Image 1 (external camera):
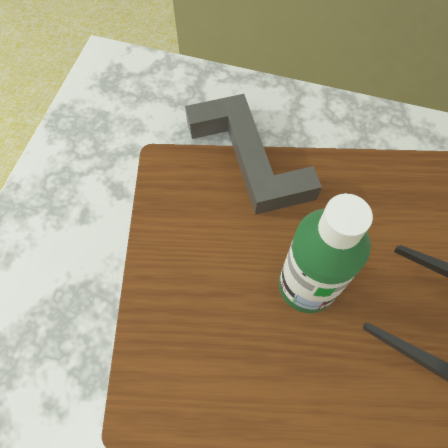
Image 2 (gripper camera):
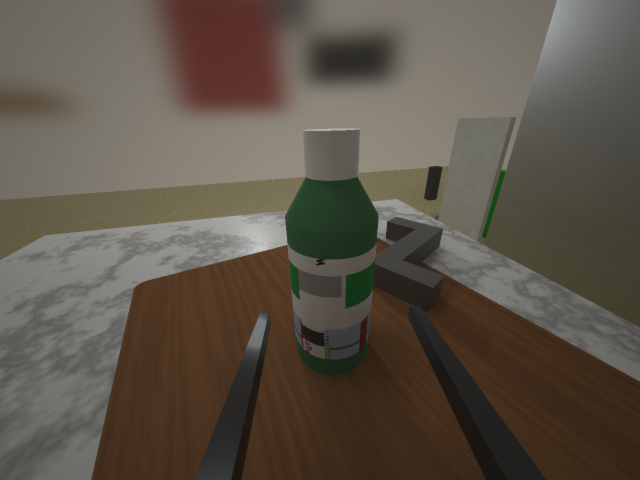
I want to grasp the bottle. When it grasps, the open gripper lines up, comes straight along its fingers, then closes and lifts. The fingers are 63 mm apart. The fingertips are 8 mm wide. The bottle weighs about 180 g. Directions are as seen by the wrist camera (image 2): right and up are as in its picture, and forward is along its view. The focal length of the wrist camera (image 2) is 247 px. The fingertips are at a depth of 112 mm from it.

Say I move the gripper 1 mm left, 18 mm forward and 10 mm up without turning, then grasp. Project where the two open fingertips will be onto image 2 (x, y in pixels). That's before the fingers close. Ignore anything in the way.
(275, 287) and (395, 282)

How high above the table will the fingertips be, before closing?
71 mm

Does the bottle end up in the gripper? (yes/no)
no

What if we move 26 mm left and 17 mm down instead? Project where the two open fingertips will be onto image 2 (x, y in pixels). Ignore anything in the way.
(212, 354) and (351, 348)

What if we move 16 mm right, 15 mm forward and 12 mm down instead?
(307, 330) and (429, 325)
